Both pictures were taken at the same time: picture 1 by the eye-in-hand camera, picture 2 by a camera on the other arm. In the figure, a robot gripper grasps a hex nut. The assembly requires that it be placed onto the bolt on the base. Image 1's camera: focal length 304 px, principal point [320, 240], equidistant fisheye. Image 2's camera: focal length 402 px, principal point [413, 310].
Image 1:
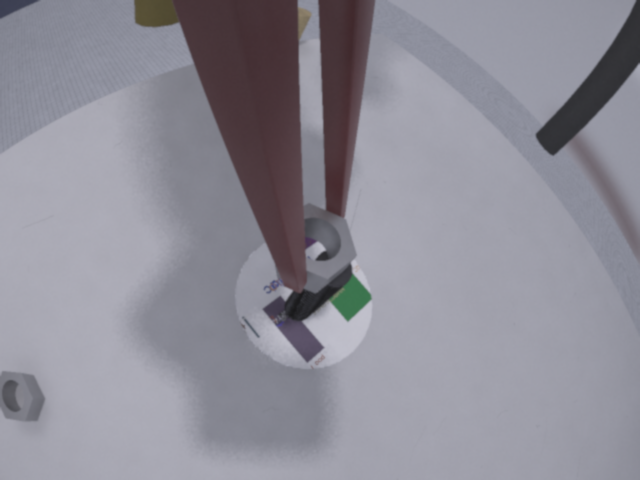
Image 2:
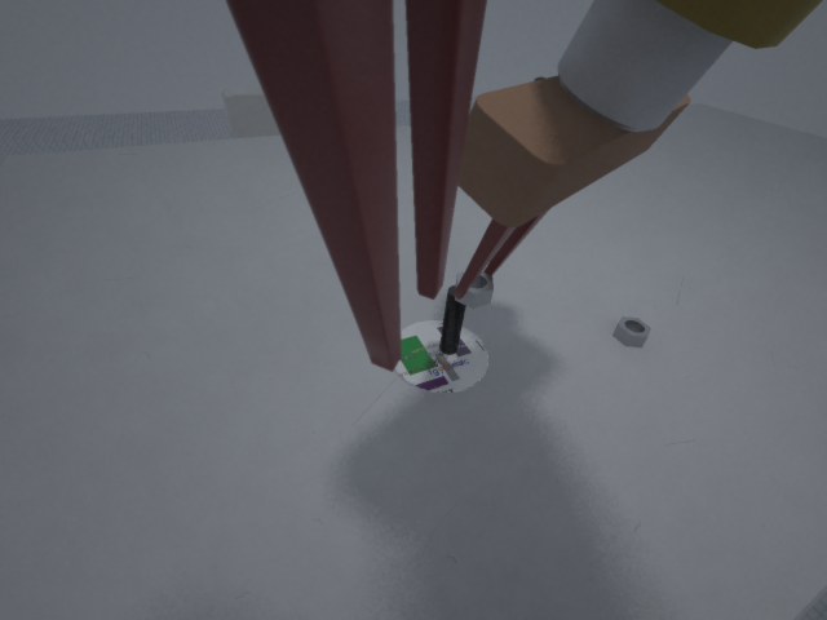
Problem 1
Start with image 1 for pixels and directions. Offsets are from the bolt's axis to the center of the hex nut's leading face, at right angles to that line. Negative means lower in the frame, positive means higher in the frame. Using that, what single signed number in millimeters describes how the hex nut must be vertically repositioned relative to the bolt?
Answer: -2.7 mm

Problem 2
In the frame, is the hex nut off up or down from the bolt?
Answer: up
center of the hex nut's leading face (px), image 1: [307, 256]
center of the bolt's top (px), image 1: [334, 267]
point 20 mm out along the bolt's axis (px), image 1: [355, 244]
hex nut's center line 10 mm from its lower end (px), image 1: [314, 243]
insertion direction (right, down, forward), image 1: [-0.30, 0.45, 0.84]
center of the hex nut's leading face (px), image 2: [472, 295]
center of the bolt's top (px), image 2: [458, 290]
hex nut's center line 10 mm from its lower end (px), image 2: [474, 284]
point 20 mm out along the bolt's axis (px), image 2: [462, 268]
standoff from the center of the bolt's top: 0.7 mm
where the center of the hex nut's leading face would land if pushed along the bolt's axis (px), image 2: [472, 296]
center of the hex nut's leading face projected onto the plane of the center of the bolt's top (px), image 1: [306, 257]

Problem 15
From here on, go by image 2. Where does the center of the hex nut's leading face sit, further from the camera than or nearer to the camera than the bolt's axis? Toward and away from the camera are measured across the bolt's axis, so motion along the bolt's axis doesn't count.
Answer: nearer

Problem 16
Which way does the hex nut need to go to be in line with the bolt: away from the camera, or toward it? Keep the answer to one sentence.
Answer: It needs to go away from the camera.
